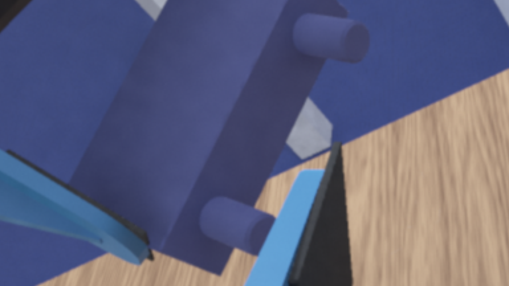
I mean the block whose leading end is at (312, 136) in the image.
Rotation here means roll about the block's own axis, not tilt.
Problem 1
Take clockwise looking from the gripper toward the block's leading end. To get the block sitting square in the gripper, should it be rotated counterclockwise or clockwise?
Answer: Counterclockwise
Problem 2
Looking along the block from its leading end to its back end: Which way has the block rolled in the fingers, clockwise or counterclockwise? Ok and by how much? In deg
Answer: 15° counterclockwise
